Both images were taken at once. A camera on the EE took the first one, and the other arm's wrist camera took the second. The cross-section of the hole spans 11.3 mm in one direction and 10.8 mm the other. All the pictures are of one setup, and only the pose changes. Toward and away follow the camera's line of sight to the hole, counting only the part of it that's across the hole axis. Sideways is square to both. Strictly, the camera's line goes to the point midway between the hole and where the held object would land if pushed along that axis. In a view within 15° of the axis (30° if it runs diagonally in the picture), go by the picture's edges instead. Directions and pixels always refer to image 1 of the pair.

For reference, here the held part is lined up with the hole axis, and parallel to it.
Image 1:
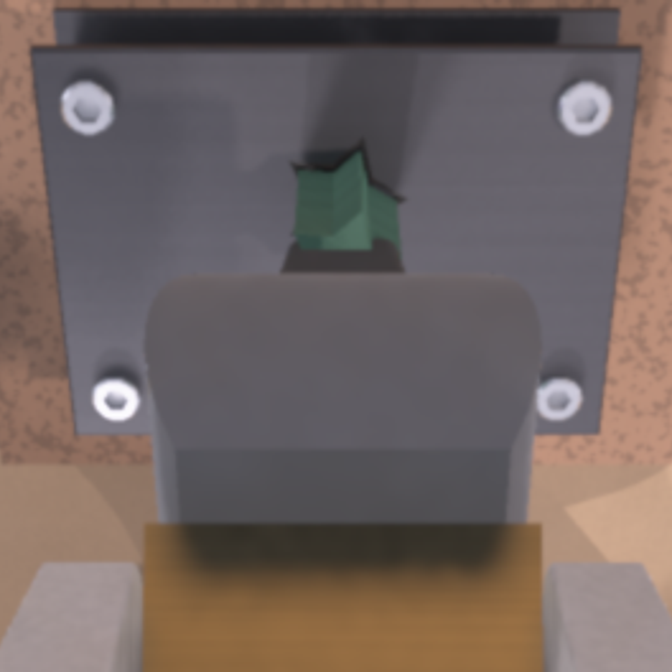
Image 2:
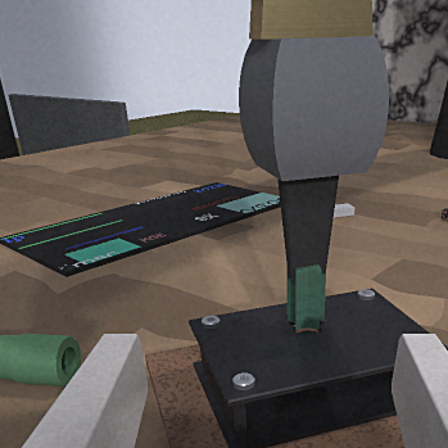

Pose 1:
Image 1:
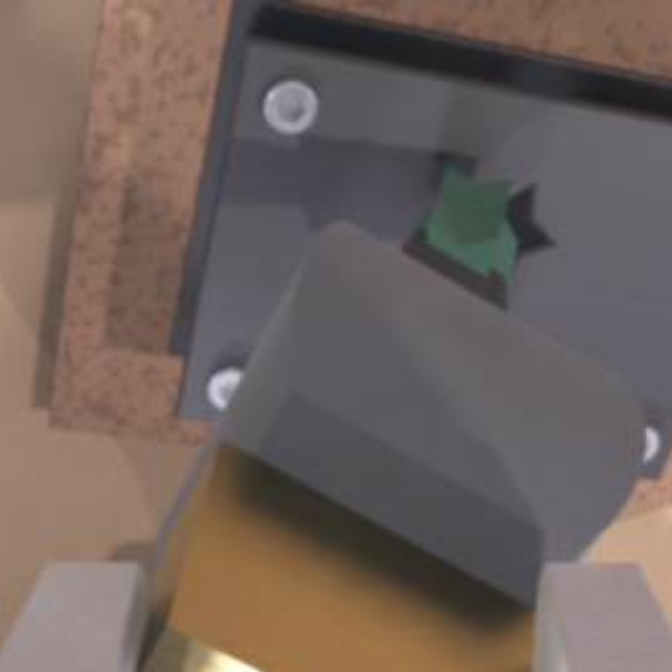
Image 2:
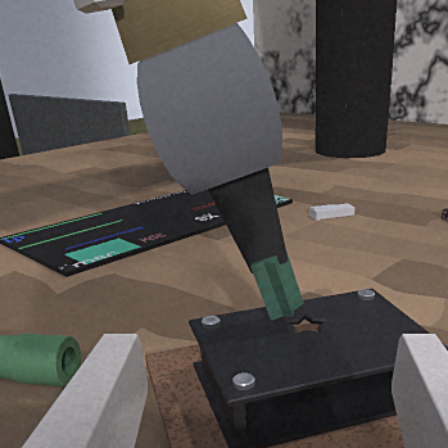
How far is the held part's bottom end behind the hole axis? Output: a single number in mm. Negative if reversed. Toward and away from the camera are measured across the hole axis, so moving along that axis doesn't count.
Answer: -5.9
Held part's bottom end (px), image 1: [471, 212]
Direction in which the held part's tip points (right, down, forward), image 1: [0.17, -0.56, 0.81]

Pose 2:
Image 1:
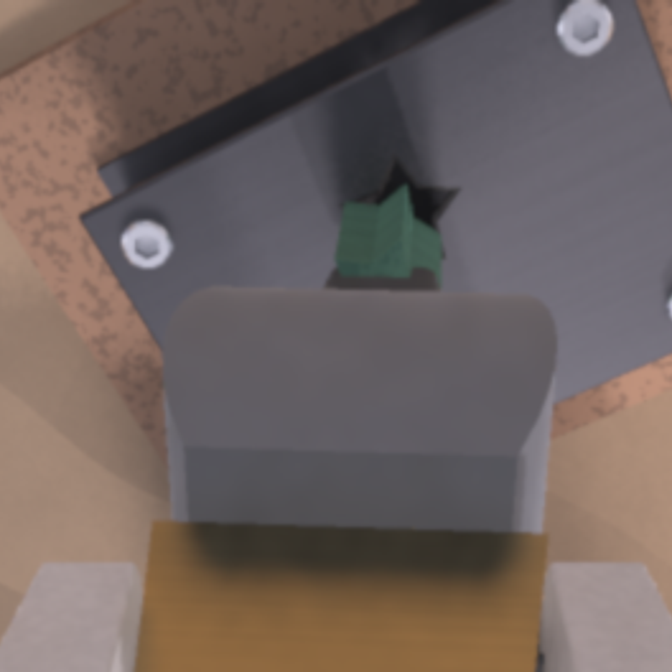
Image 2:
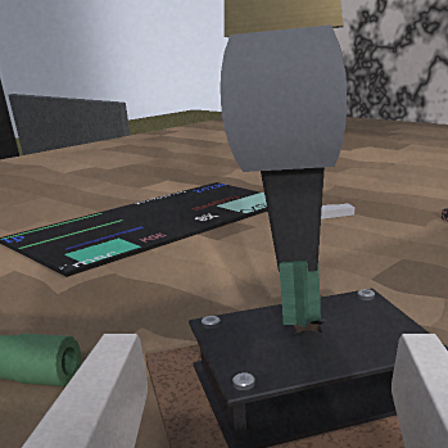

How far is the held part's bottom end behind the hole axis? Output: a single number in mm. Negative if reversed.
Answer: +1.0
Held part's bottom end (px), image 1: [388, 232]
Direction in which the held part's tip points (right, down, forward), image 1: [0.06, -0.54, 0.84]
